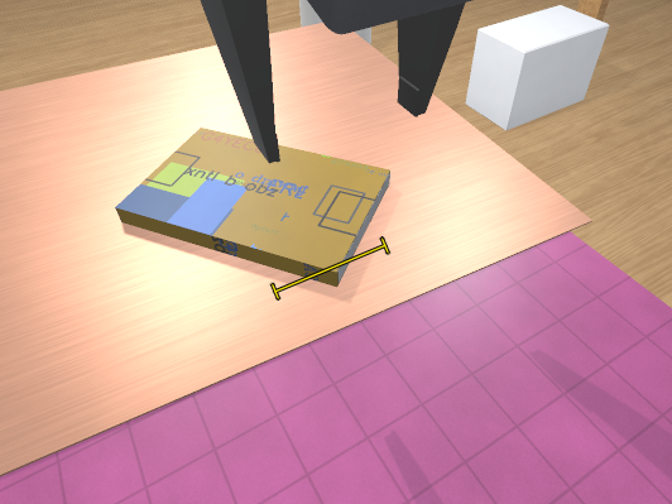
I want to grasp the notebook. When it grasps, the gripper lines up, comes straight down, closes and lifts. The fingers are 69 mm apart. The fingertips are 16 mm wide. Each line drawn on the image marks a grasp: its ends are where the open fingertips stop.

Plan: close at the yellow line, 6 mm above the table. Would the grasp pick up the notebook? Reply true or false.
false
